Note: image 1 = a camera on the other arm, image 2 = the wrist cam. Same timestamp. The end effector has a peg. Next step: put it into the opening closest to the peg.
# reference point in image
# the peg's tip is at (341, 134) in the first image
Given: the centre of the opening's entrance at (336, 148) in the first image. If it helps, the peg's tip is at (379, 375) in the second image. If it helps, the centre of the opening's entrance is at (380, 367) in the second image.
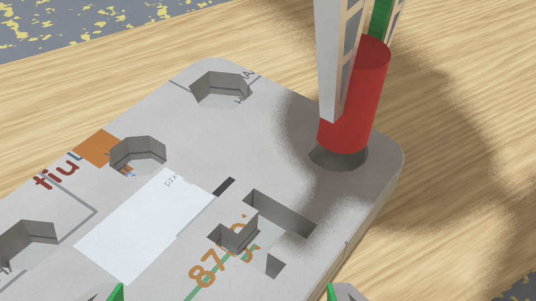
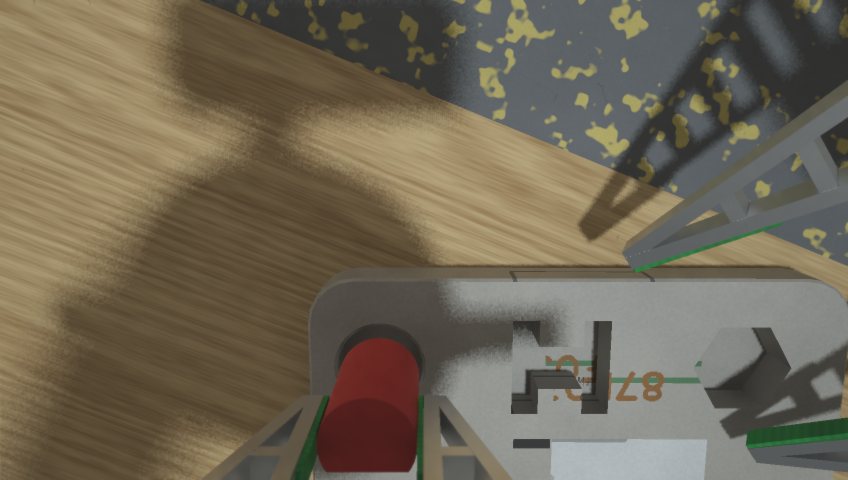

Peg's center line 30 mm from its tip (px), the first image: (355, 67)
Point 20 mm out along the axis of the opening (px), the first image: (345, 107)
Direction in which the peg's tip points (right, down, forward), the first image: [-0.06, 0.69, 0.72]
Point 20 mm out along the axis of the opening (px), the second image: (373, 398)
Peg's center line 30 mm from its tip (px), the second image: (369, 430)
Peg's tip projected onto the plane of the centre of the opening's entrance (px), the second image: (381, 364)
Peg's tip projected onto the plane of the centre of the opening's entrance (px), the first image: (337, 149)
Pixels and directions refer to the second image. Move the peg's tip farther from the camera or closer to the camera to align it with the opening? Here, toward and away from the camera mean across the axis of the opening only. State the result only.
Farther
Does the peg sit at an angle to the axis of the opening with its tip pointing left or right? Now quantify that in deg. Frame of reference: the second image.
0°
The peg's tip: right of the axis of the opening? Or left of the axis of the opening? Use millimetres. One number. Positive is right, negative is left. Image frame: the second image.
+0.3
